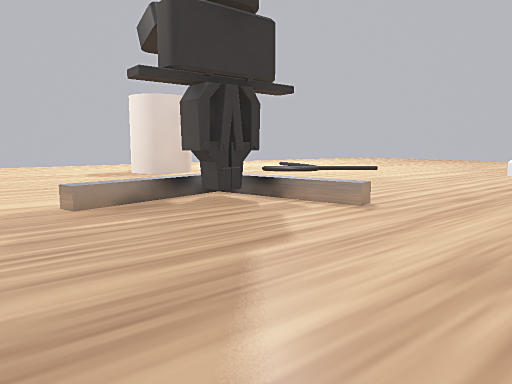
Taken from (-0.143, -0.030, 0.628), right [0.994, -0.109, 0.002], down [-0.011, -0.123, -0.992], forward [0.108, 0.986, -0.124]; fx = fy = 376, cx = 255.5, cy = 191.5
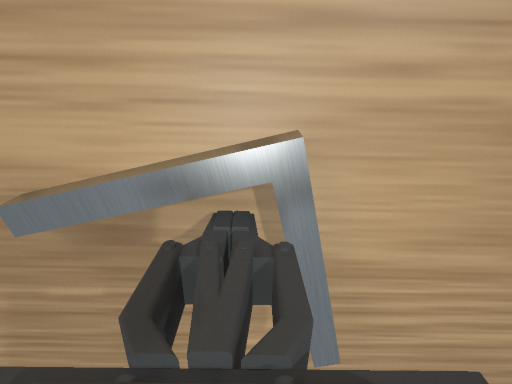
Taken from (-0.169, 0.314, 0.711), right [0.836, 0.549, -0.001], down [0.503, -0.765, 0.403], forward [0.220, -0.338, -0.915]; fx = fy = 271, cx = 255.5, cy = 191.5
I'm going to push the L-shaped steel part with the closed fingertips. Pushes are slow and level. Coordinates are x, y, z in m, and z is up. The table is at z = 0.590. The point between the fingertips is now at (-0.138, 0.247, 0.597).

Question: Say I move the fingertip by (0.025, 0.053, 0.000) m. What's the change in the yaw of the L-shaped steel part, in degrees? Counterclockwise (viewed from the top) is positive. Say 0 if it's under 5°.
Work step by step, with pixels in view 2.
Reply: The push goes from (234, 233) to (343, 174).
In view 2, it goes mostly right.
The center of mass is at (233, 232).
The push's line passes through the center of mass.
Pushing right, through the center of mass, slides it with almost no turn.
Answer: 0

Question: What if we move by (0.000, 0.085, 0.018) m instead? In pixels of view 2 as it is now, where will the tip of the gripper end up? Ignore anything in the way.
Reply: (364, 80)
